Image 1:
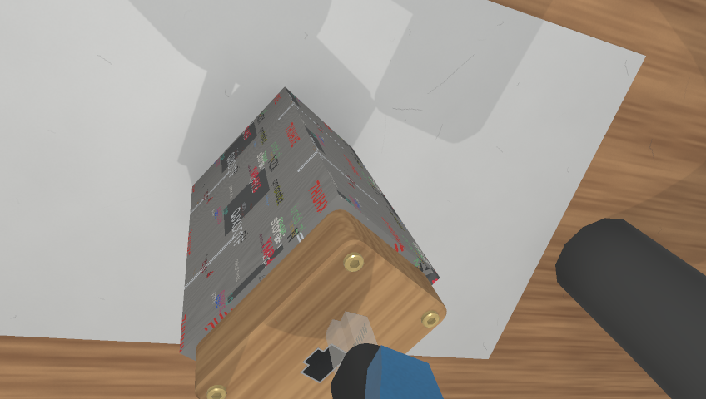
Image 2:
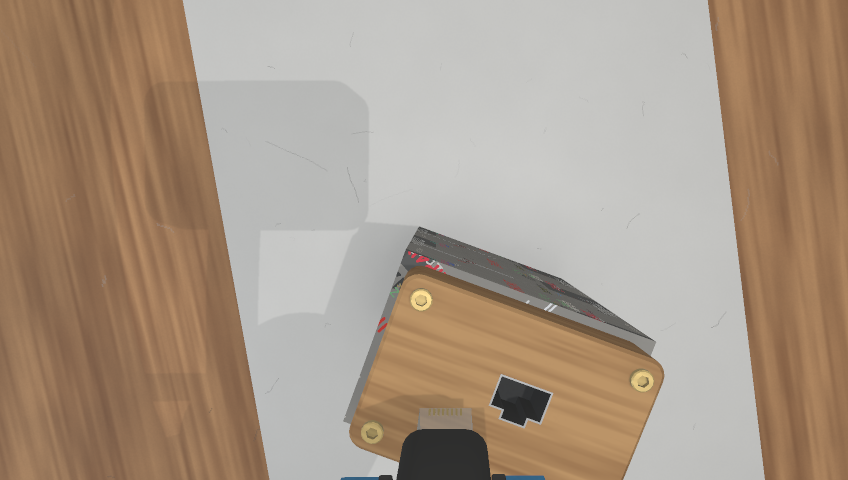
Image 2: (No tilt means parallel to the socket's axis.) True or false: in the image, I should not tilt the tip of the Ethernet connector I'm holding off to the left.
False

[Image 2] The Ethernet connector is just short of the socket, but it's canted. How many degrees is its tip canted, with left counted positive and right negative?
-2°

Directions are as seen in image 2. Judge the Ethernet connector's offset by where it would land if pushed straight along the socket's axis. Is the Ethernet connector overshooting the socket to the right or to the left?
left

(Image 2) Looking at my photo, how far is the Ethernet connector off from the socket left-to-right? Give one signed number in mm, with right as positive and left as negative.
-18.1 mm

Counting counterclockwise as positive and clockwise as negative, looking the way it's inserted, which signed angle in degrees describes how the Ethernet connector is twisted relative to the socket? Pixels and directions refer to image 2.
21°

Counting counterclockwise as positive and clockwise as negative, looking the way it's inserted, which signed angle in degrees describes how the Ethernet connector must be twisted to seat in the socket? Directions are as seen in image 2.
-21°

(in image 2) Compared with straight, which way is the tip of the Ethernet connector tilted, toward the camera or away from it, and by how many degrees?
Toward the camera, 3°
